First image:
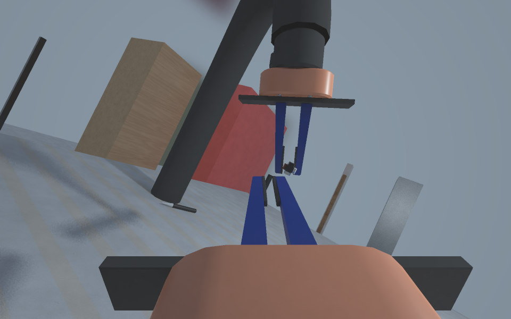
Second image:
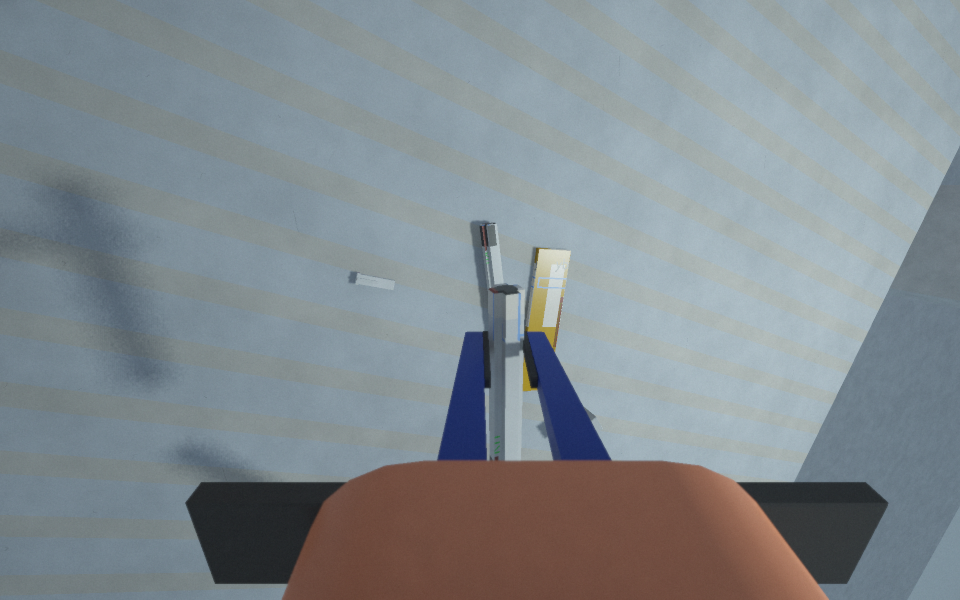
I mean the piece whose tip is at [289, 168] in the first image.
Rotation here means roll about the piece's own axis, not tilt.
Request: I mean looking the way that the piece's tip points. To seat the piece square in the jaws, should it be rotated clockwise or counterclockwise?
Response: Clockwise
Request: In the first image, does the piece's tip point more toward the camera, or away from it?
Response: Toward
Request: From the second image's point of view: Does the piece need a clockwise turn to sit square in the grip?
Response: Yes
